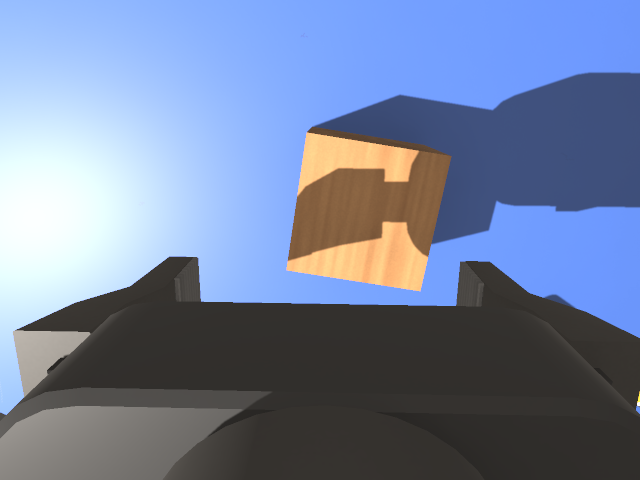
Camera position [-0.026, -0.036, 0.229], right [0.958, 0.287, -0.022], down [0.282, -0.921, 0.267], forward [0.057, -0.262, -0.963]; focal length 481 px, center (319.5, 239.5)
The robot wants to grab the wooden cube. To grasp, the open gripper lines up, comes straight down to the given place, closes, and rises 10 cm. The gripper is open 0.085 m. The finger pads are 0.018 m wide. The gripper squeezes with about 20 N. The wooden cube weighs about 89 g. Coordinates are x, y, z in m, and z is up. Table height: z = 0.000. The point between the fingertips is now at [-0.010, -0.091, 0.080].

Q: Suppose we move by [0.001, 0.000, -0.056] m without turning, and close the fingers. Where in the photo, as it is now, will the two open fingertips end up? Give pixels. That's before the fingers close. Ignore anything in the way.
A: [236, 240] and [428, 242]

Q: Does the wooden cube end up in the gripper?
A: Yes
